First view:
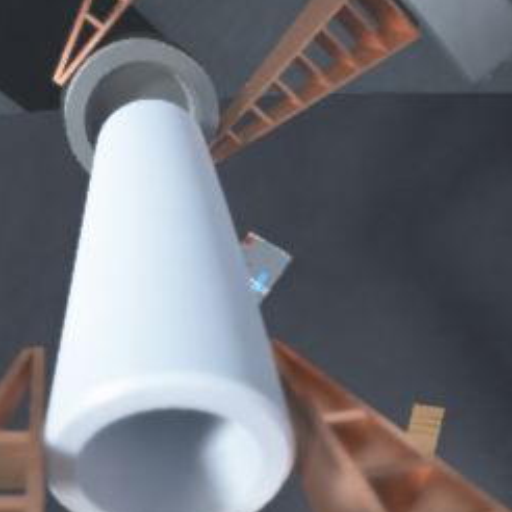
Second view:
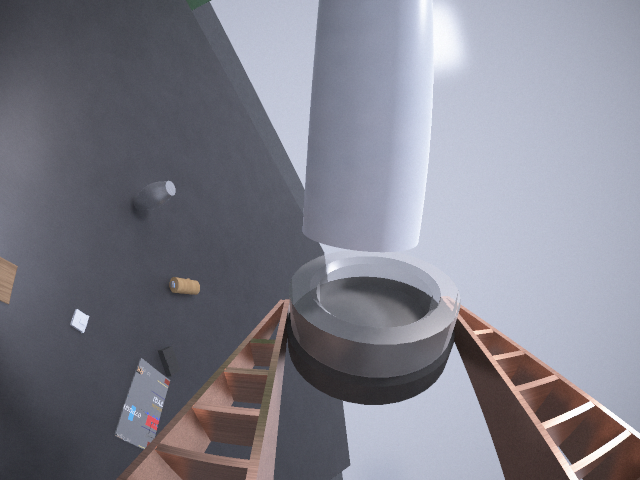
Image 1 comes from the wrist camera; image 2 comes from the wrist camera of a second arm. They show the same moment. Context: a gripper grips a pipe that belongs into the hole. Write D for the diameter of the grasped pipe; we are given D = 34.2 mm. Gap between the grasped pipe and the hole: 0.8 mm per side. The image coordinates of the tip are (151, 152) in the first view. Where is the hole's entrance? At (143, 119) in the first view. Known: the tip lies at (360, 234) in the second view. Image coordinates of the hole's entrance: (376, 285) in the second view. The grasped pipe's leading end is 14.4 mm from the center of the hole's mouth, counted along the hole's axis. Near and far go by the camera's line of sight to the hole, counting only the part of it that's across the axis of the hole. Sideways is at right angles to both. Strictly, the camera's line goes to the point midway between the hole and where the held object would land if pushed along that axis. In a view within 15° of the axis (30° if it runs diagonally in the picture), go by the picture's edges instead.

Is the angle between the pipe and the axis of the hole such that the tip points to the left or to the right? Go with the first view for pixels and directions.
Right

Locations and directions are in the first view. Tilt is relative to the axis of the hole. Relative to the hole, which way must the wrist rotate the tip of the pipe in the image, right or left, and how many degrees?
Left, 8 degrees

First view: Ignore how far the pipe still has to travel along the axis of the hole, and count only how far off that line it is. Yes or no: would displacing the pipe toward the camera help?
Yes

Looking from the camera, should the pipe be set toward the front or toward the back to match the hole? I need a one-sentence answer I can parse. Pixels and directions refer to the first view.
It should be set toward the front.
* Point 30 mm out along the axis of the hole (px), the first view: (159, 142)
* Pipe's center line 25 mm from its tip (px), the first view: (153, 181)
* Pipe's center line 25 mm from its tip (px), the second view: (368, 148)
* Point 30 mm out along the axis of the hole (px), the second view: (384, 186)
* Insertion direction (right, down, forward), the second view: [0.00, 0.92, 0.39]
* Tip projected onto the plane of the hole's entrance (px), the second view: (357, 276)
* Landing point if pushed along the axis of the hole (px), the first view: (144, 140)

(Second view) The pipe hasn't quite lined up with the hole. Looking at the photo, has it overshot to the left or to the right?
It has overshot to the left.

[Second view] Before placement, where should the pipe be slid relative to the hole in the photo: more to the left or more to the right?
It should be slid more to the right.

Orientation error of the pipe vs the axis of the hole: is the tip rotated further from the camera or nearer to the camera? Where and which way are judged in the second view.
Nearer
